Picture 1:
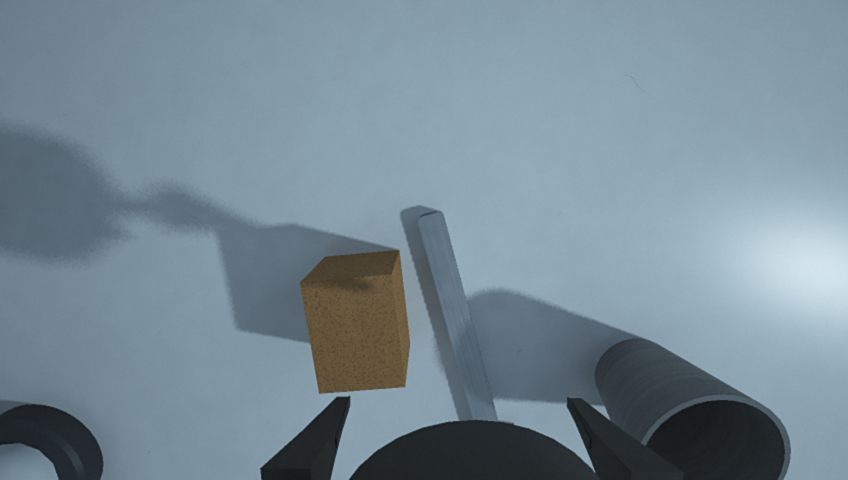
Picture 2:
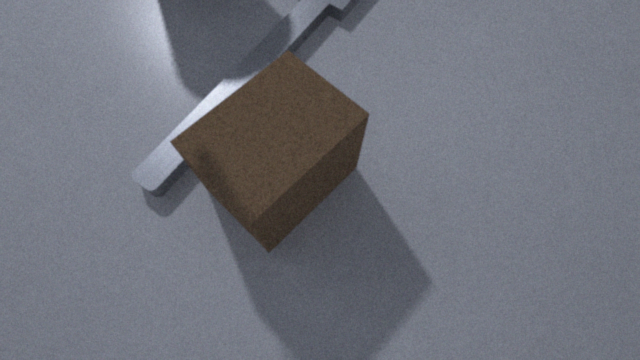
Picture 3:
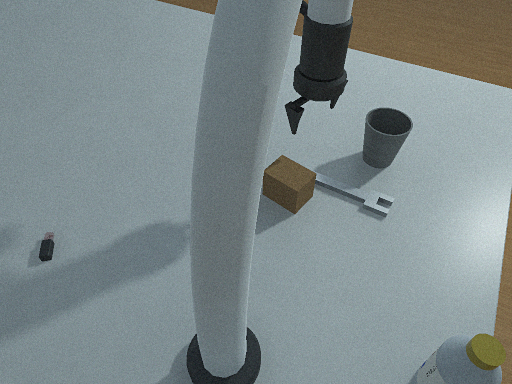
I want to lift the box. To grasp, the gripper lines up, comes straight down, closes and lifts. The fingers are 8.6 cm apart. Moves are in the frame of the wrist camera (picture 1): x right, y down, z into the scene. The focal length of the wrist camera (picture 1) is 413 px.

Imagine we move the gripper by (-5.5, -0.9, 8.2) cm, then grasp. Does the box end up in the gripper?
Yes

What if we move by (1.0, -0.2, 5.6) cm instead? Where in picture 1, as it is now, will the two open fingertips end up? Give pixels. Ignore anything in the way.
(388, 355) and (549, 356)

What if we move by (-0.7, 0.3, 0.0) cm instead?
(333, 408) and (549, 409)

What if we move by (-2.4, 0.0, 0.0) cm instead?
(289, 400) and (505, 401)

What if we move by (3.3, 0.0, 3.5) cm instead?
(431, 372) and (610, 373)

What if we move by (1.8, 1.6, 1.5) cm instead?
(398, 424) and (597, 425)

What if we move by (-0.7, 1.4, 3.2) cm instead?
(348, 403) and (529, 404)

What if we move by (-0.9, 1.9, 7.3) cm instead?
(357, 384) and (506, 385)

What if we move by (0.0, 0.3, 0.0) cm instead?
(350, 408) and (566, 409)
